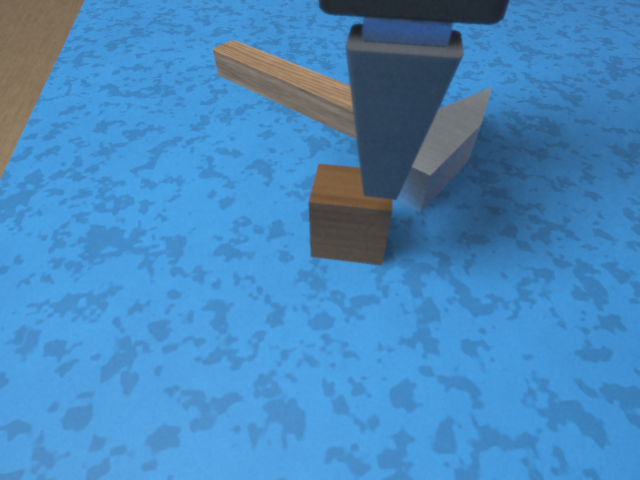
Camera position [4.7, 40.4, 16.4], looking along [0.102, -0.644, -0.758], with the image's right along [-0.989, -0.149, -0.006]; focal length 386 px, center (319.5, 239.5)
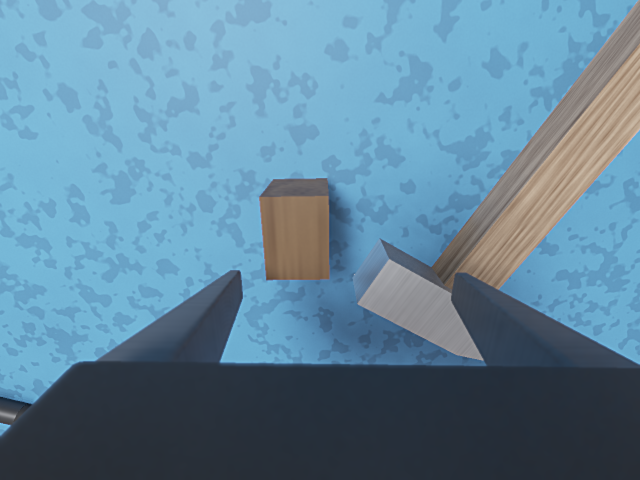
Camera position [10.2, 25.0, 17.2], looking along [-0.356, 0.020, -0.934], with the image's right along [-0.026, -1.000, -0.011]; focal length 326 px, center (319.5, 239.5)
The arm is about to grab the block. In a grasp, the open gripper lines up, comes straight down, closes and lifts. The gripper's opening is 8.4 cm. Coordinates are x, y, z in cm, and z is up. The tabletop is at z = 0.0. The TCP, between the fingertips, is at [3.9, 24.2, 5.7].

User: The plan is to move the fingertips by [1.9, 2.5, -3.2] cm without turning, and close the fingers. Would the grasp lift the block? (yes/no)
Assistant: yes

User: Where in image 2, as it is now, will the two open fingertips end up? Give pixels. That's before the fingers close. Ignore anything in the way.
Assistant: [201, 216] and [379, 218]

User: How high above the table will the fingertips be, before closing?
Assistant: 2.5 cm

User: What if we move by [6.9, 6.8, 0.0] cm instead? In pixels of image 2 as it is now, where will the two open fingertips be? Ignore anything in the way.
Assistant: [13, 100] and [269, 102]

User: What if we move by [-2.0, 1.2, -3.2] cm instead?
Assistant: [237, 289] and [401, 291]

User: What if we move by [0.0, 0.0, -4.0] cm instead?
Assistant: [260, 246] and [424, 248]

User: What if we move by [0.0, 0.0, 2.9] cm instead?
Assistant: [220, 328] and [487, 331]

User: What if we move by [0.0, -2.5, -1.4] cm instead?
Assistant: [306, 267] and [499, 269]
